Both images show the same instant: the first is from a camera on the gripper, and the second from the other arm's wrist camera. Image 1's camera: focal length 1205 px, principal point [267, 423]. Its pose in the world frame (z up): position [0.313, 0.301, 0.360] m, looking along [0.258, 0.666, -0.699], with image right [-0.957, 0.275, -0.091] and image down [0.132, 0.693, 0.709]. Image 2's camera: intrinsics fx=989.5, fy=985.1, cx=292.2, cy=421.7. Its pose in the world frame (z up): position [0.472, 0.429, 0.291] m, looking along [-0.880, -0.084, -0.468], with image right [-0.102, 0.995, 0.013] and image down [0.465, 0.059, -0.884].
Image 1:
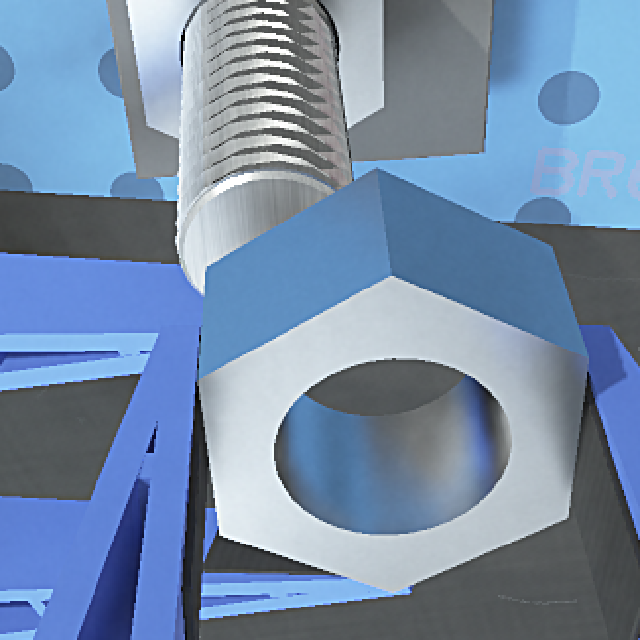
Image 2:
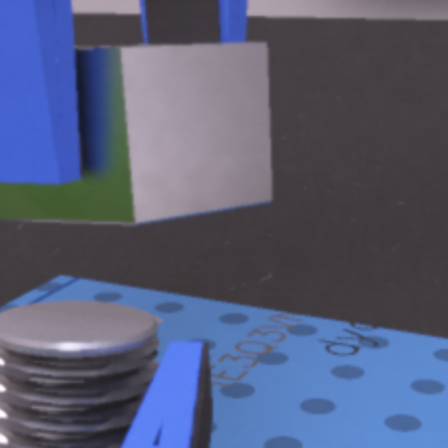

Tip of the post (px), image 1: [270, 252]
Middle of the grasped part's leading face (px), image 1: [378, 335]
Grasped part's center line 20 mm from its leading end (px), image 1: [391, 449]
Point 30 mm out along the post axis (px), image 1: [279, 420]
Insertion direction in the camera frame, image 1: [-0.03, -0.71, 0.71]
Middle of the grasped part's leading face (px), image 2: [124, 199]
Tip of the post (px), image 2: [74, 320]
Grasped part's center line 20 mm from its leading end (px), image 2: [111, 49]
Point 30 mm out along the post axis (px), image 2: [67, 92]
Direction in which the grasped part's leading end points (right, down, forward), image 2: [0.03, 0.93, 0.37]
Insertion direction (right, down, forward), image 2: [-0.05, 0.93, 0.36]
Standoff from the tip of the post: 15 mm
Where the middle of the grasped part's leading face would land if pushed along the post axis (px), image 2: [126, 302]
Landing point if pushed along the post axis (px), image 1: [367, 256]
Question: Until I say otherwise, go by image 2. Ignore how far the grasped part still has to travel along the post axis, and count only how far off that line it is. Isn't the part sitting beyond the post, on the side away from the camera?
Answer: Yes
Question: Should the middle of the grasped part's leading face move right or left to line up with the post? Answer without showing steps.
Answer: Left
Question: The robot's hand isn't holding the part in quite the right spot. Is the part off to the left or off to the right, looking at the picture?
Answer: It's off to the right.
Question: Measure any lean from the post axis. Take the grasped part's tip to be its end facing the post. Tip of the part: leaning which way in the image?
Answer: Right
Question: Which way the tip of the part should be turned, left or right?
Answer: It should be turned to the left.
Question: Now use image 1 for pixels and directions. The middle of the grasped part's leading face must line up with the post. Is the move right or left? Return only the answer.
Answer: Left
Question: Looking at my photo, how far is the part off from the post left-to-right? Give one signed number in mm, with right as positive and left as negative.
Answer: +12 mm
